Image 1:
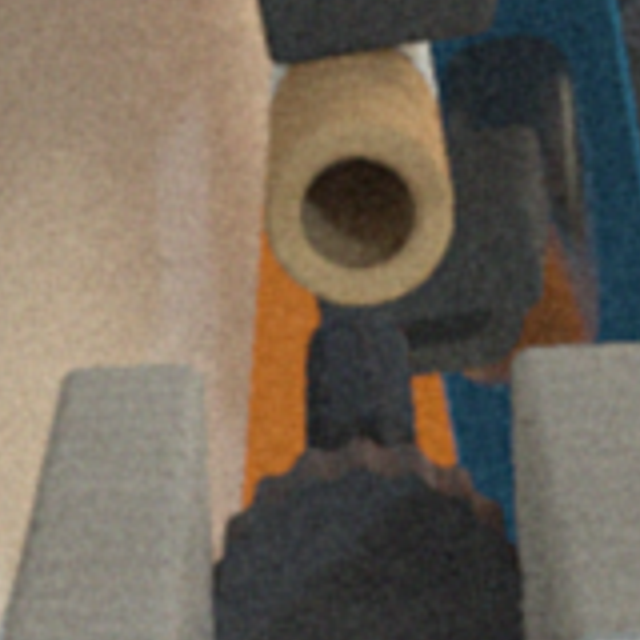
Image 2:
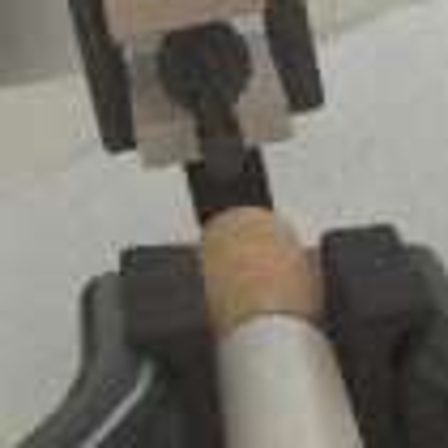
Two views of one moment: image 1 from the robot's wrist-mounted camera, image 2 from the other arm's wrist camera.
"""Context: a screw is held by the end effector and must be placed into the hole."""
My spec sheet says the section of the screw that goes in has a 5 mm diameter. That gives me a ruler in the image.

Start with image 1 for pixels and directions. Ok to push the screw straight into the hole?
Yes. It's lined up and straight, so guide it straight in.

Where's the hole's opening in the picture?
(357, 215)

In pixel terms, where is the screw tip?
(357, 355)

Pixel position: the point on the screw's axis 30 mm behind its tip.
(367, 586)

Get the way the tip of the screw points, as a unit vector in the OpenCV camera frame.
[0.02, -0.24, 0.97]

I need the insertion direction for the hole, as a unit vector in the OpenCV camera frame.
[0.02, -0.24, 0.97]

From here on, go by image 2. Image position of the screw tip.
(225, 158)

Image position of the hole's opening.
(247, 255)

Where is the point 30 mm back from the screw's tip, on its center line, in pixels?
(204, 69)

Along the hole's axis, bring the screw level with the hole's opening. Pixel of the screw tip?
(247, 258)

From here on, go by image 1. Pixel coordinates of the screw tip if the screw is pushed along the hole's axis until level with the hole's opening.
(351, 215)

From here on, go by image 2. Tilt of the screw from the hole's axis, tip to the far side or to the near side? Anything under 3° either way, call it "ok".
ok
